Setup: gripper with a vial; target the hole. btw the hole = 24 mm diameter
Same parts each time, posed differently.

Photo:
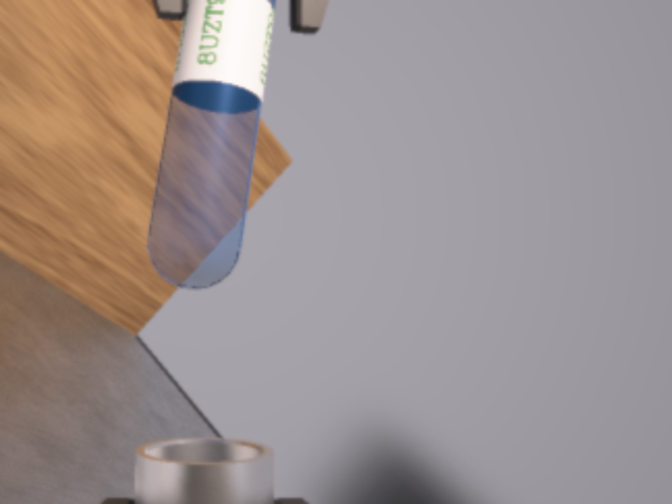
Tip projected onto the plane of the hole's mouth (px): (186, 444)
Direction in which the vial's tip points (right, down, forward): [-0.15, 0.97, -0.18]
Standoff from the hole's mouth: 34 mm

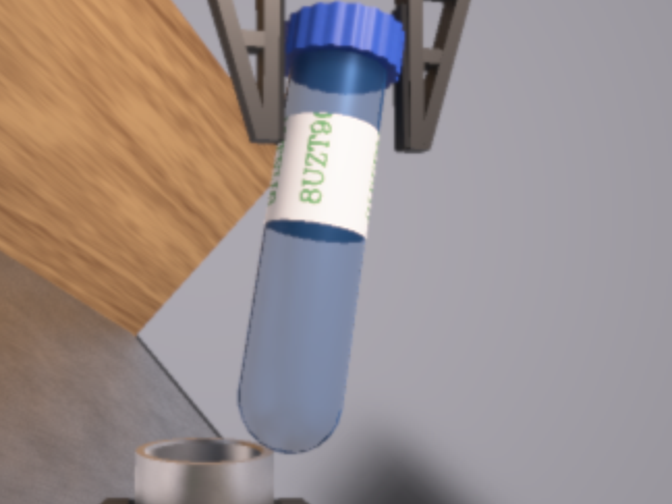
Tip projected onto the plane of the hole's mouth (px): (281, 455)
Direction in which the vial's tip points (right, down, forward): [-0.17, 0.97, -0.19]
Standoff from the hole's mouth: 1 mm

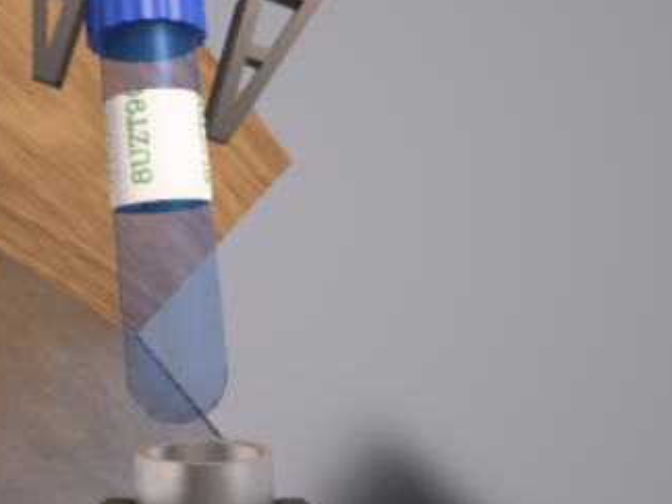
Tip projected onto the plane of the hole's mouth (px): (181, 451)
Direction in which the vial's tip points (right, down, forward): [0.10, 0.99, -0.12]
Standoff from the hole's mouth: 6 mm

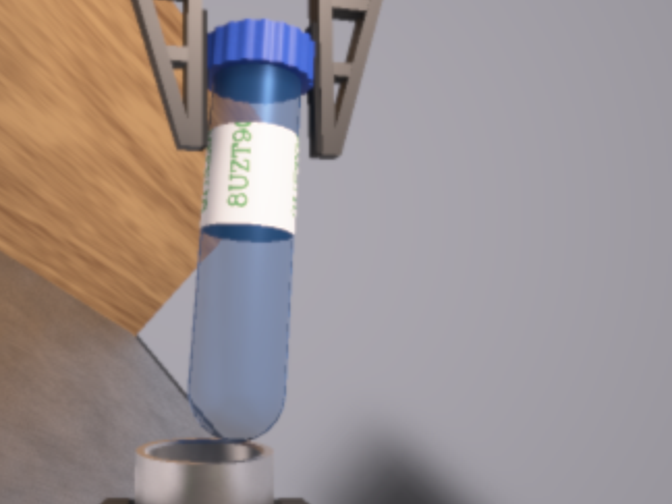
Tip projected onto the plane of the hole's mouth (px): (233, 446)
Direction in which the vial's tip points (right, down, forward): [-0.08, 0.97, -0.22]
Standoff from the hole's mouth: 1 mm

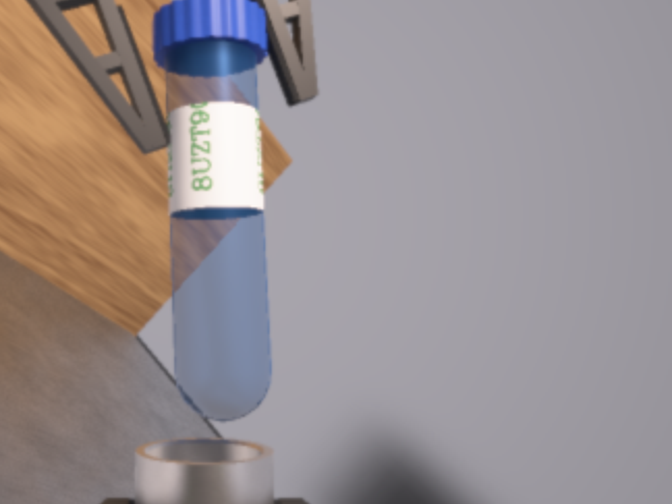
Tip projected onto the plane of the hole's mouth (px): (225, 445)
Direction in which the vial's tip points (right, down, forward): [0.04, 0.99, -0.14]
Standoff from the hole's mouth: 5 mm

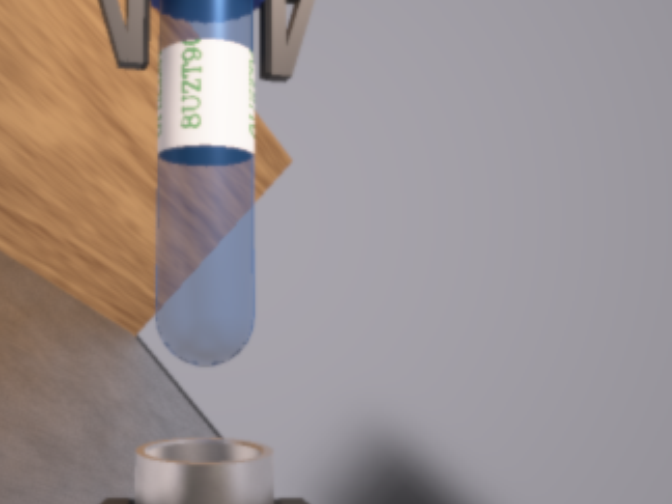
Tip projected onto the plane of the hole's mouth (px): (204, 449)
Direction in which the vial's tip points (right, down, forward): [0.00, 0.99, -0.14]
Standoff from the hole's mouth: 17 mm

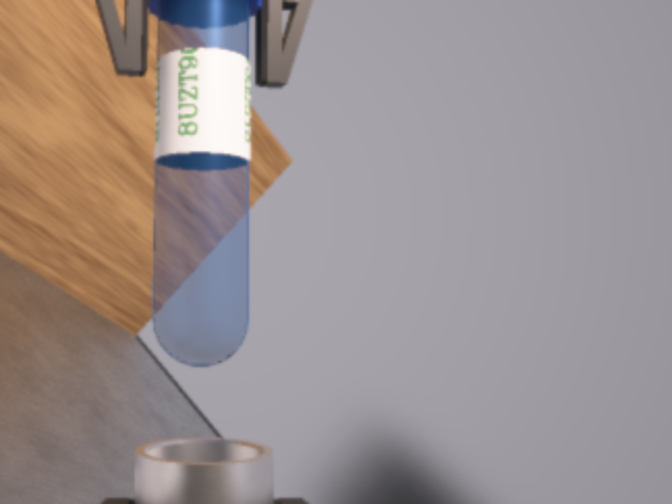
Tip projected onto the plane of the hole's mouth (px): (199, 445)
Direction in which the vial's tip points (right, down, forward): [-0.01, 0.99, -0.13]
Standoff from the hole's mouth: 17 mm

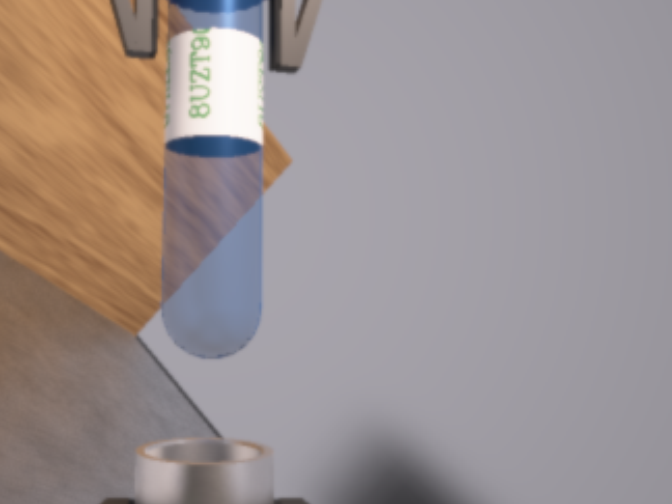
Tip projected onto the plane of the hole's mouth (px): (210, 451)
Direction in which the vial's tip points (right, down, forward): [-0.01, 0.99, -0.14]
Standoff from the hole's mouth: 19 mm
